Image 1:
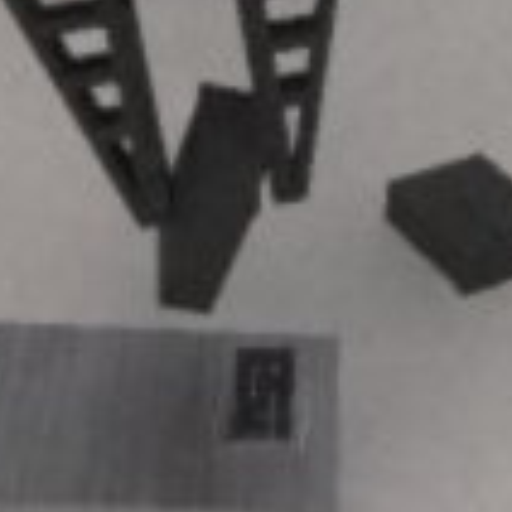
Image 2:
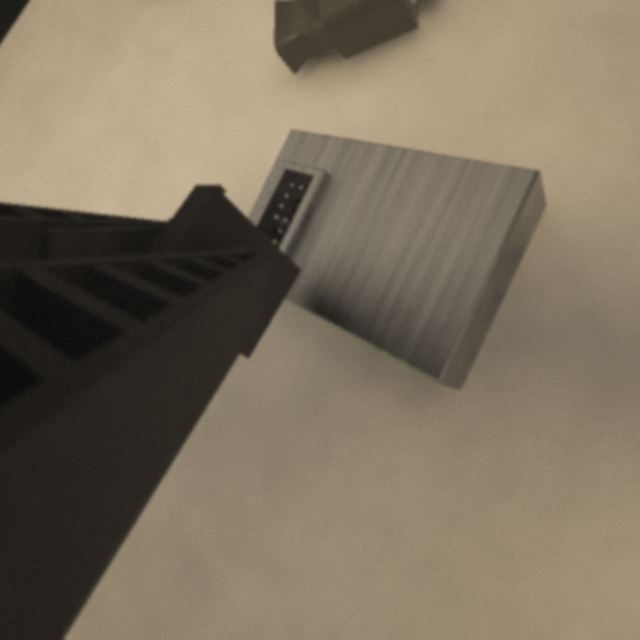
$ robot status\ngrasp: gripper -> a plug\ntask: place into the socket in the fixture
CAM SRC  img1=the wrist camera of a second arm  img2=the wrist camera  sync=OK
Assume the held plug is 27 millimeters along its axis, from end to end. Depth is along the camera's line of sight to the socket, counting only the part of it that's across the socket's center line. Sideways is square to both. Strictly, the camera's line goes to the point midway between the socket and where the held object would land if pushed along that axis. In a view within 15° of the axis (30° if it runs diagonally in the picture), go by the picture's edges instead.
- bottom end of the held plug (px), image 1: x=183, y=259
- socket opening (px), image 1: x=263, y=392
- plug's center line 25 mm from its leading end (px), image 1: x=226, y=153
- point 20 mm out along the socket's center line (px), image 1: x=264, y=285
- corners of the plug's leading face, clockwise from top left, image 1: x=157, y=203, x=209, y=212, x=209, y=316, x=156, y=307
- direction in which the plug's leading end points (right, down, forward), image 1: [-0.30, 0.52, 0.80]
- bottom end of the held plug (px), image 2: x=263, y=308
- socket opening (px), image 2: x=280, y=210
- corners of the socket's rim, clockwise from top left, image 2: x=285, y=168, x=314, y=175, x=274, y=256, x=247, y=243
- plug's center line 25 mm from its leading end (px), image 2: x=181, y=238
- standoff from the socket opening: 7.9 mm
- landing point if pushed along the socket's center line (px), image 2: x=283, y=316
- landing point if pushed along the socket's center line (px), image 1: x=184, y=299

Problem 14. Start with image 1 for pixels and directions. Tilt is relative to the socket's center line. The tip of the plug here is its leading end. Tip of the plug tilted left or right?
Left

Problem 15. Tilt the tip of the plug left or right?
Right

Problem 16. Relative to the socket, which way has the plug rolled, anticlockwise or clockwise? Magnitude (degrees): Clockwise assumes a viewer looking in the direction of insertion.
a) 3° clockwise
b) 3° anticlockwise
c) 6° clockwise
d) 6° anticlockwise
d

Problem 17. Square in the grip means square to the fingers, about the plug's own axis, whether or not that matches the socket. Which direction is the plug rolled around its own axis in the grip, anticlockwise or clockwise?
clockwise

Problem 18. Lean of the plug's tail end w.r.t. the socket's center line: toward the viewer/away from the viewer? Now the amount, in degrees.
toward, 15°

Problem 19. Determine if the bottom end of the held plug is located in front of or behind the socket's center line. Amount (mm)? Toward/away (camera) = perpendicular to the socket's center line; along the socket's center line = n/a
behind, 23.1 mm
